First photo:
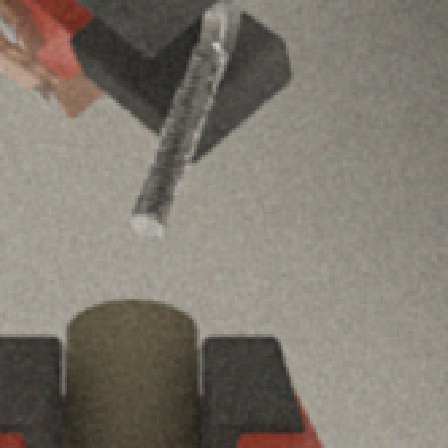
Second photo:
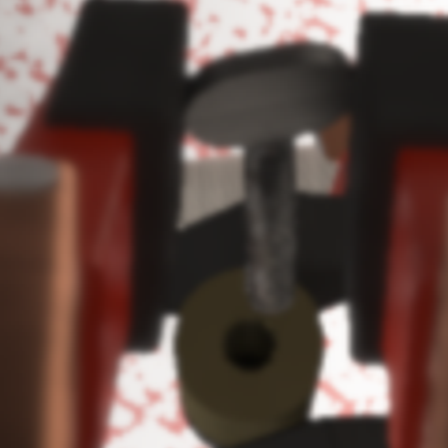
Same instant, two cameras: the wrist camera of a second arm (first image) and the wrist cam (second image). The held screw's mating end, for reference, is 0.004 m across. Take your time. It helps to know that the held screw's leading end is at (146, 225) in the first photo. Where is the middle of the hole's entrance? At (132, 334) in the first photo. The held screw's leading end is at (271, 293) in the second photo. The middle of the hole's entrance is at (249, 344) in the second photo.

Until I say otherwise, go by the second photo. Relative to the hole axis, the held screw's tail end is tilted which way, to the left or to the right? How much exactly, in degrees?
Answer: 1.4 deg left
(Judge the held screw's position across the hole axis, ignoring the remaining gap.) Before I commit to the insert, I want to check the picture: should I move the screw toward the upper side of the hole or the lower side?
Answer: Move it toward the lower side in the picture.
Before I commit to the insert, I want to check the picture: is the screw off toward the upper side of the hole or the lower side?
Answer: It's off toward the upper side in the picture.
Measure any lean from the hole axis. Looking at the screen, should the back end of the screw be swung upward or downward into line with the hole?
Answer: downward
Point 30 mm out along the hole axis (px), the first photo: (132, 102)
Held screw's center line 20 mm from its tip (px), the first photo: (201, 78)
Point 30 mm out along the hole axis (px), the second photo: (252, 267)
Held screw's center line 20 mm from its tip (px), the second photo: (269, 156)
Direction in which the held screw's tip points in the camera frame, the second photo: [-0.01, 0.58, 0.81]
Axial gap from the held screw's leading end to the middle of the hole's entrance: 11.9 mm
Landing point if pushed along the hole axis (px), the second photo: (268, 322)
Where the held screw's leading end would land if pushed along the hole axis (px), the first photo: (147, 323)
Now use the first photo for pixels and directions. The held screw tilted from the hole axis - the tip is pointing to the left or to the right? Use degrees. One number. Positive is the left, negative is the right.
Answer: 17.9
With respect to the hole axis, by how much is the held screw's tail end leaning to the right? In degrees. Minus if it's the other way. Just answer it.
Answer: 17.9
